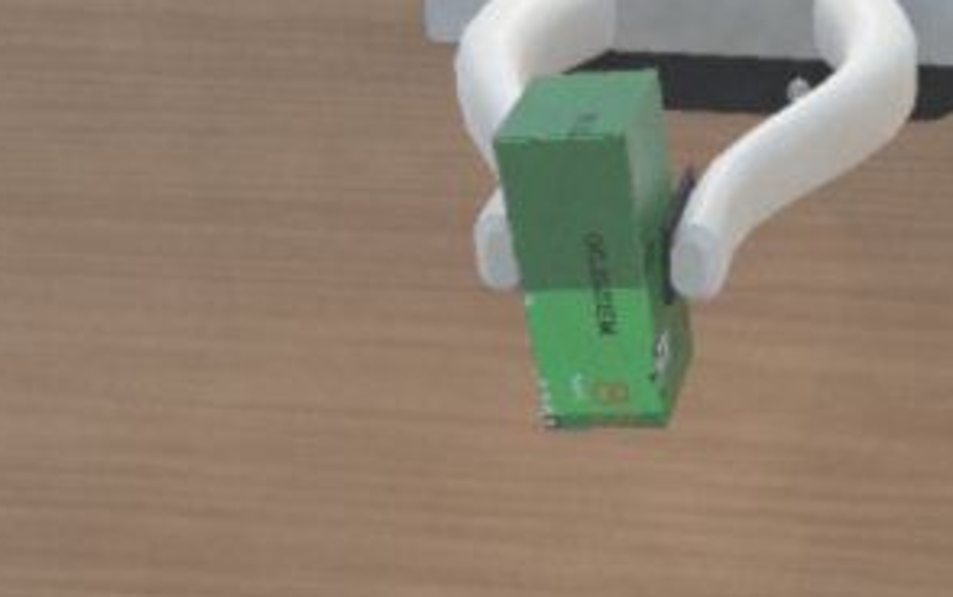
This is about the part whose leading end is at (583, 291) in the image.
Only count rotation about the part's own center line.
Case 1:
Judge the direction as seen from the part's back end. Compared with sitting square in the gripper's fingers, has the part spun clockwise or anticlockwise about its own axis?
Clockwise
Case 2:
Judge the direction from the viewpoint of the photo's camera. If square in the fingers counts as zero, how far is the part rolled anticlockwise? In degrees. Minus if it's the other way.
+5
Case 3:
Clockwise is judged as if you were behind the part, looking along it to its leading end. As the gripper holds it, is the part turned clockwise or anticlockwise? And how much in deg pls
5° clockwise
